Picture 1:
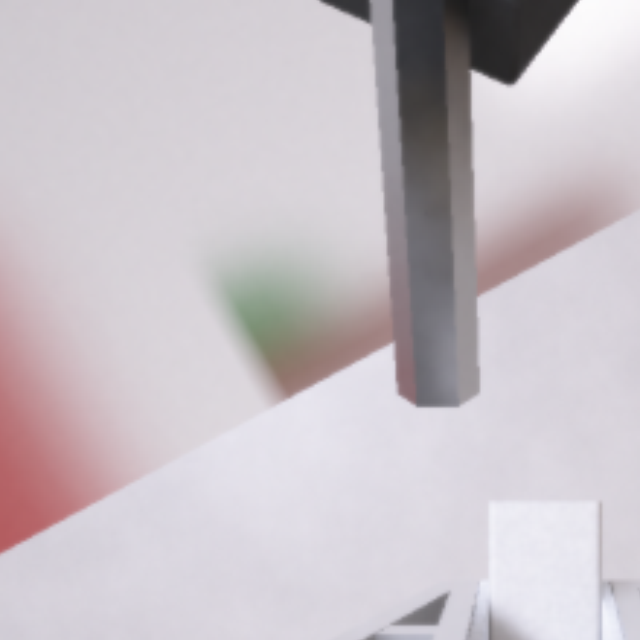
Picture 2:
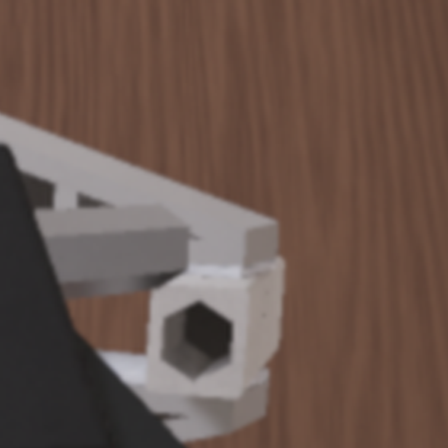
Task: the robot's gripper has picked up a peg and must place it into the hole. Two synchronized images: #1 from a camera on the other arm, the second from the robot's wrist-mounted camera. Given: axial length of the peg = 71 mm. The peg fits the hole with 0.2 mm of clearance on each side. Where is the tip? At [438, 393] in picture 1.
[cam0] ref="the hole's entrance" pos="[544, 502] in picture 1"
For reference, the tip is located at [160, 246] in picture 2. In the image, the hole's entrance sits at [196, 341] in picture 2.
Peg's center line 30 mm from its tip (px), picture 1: [422, 58]
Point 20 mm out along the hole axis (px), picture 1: [543, 304]
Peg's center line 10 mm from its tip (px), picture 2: [90, 252]
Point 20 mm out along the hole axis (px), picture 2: [160, 373]
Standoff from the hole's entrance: 10.7 mm
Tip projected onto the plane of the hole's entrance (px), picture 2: [179, 237]
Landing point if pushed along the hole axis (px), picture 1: [439, 502]
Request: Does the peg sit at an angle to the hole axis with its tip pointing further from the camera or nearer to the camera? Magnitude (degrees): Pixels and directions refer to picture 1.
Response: Further, 28°
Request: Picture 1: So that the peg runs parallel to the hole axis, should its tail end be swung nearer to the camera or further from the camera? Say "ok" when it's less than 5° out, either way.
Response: Further
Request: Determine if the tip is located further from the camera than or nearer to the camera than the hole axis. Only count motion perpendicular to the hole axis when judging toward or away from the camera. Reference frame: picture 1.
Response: Nearer
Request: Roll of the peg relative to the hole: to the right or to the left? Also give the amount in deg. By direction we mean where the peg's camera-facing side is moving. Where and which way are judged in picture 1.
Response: Right, 3°
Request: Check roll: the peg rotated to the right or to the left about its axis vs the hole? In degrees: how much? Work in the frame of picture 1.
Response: Right, 3°
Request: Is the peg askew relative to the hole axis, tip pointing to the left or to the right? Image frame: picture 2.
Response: Right
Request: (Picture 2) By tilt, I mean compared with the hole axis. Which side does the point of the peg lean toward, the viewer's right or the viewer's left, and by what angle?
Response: The viewer's right, 28°
